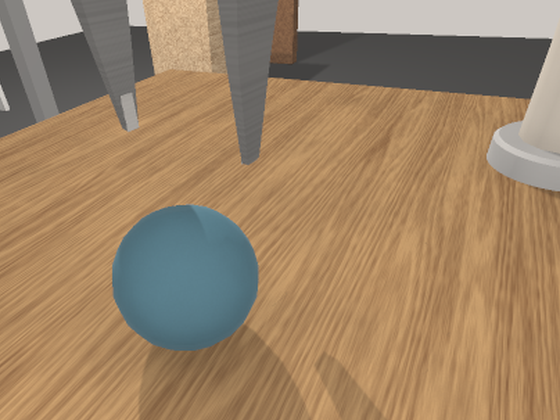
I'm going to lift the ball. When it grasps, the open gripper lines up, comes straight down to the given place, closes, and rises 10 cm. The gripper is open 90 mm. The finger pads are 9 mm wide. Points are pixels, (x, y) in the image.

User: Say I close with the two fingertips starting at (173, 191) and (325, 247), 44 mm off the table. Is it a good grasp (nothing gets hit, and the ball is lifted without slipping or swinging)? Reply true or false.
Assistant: false
